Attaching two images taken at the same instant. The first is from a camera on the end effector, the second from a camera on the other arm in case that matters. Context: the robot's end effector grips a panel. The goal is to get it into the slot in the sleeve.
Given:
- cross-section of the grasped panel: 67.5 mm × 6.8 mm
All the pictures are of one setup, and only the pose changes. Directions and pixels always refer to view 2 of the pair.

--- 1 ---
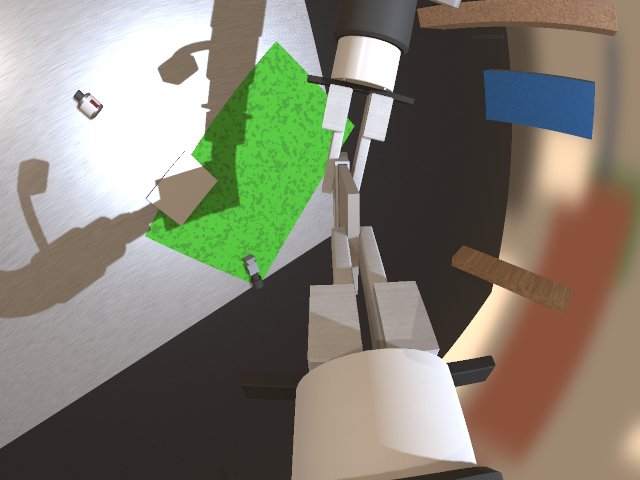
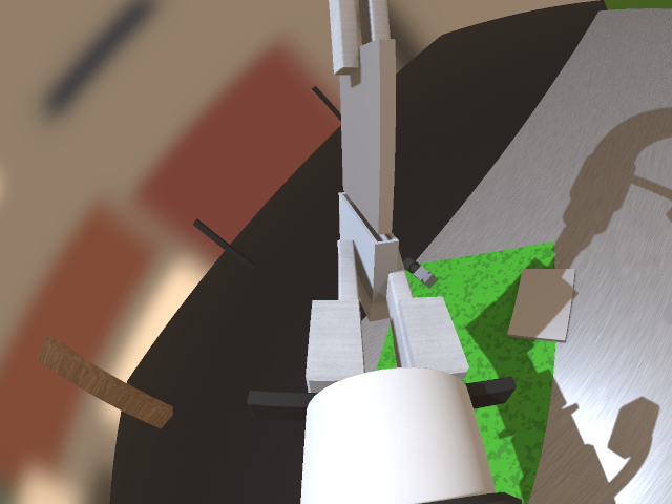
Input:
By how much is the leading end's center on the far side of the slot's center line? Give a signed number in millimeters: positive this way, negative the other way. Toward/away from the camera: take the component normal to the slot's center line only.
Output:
0
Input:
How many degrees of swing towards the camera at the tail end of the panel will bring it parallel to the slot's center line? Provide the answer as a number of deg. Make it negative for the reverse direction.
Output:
0
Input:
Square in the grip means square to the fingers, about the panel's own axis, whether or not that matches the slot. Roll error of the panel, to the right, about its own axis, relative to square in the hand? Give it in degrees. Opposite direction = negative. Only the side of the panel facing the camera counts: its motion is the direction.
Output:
0
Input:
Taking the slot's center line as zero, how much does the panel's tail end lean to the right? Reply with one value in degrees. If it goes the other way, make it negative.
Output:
0
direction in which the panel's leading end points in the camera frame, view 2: [0.03, 0.86, 0.50]

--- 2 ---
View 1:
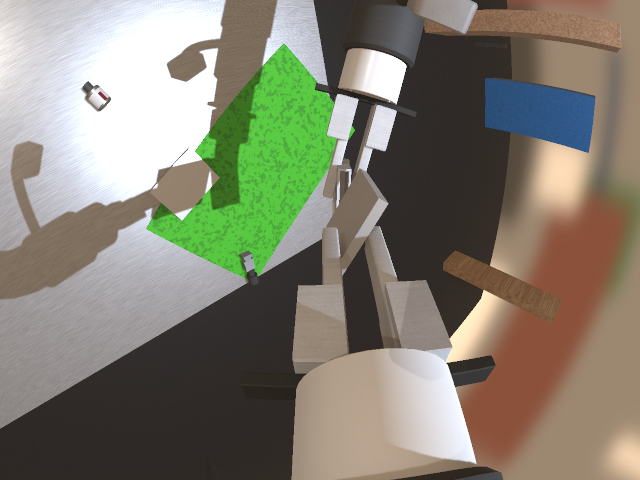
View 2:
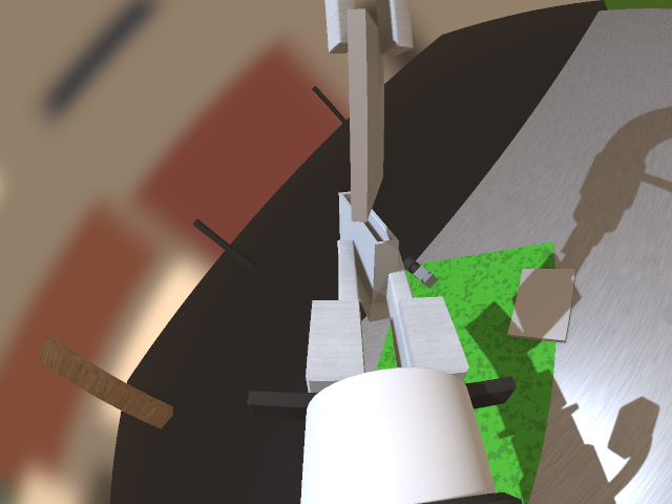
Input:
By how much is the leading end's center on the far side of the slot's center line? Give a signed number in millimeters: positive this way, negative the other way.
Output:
-8
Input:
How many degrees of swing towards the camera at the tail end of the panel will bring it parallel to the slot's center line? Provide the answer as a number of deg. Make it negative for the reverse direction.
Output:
0
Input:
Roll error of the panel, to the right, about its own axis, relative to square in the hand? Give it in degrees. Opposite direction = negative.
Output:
-30
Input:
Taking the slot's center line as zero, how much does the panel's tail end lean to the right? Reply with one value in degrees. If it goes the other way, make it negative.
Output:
0
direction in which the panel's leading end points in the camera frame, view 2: [0.03, 0.86, 0.51]
